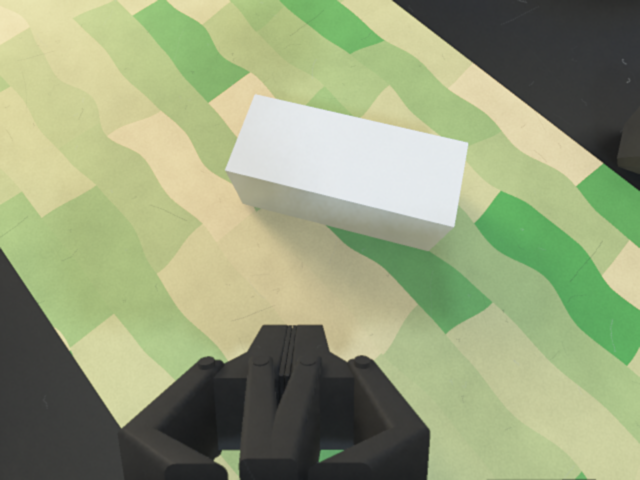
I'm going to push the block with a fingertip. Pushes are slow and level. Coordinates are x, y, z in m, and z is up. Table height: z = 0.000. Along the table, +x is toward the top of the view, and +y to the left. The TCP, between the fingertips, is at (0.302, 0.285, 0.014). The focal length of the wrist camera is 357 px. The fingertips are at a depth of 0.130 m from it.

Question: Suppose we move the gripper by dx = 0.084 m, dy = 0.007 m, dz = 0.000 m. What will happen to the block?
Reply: It slides, and turns clockwise by about 40° (seen from above).

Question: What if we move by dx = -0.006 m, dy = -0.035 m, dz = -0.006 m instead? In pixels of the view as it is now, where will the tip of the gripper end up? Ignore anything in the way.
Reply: (386, 370)

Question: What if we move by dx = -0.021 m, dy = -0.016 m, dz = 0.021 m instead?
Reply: (340, 427)

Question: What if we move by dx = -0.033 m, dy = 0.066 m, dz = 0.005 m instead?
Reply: (86, 461)

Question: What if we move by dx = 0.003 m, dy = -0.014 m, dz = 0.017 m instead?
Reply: (334, 342)

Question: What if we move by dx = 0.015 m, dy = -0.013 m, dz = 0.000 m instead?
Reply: (328, 311)

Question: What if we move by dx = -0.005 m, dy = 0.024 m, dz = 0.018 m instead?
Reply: (212, 369)
